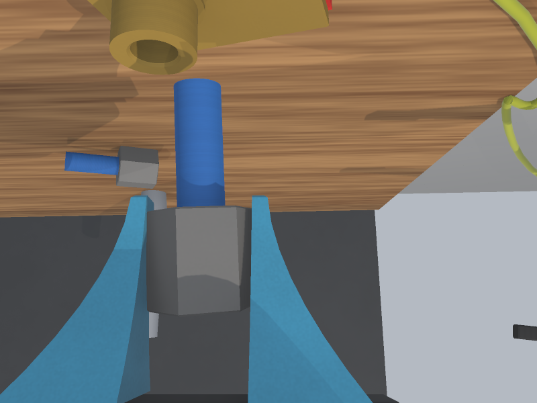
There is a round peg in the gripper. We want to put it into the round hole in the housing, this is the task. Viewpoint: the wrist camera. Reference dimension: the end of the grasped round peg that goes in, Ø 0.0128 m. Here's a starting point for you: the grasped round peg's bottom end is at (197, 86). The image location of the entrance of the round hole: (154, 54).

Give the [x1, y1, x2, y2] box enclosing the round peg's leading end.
[173, 78, 220, 94]

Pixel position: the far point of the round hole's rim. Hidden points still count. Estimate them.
(154, 65)

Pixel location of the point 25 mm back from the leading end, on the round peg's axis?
(200, 177)

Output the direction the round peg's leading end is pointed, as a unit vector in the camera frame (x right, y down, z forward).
[-0.04, -1.00, 0.09]

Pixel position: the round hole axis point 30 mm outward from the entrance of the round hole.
(150, 152)

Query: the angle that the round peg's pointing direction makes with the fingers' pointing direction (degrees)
12

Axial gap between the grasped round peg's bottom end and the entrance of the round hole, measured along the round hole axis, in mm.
13.6 mm

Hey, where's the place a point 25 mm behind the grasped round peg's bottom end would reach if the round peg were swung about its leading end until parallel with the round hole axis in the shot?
(196, 175)

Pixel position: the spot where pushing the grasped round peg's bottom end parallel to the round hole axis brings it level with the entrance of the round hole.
(198, 41)

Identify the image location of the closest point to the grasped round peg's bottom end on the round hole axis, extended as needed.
(152, 97)

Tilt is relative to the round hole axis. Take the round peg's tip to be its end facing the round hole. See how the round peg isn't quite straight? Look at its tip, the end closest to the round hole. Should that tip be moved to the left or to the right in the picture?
Right

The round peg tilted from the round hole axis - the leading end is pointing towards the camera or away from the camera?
Towards

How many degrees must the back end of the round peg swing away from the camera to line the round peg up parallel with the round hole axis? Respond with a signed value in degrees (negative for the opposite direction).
-7

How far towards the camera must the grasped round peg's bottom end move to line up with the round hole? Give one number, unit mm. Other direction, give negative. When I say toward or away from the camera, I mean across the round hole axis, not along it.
-9.1
